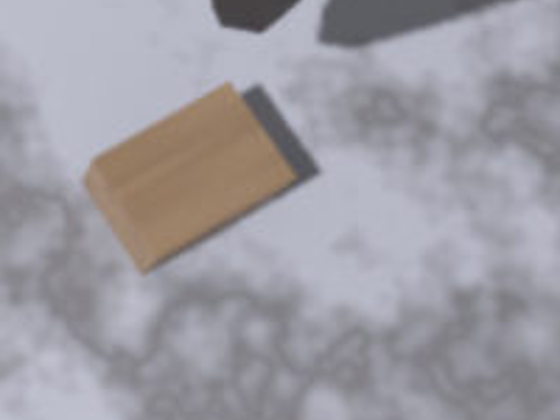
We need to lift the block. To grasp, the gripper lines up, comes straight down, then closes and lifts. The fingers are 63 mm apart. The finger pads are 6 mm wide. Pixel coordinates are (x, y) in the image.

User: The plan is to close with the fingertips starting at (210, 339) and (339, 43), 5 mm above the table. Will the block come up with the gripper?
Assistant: No
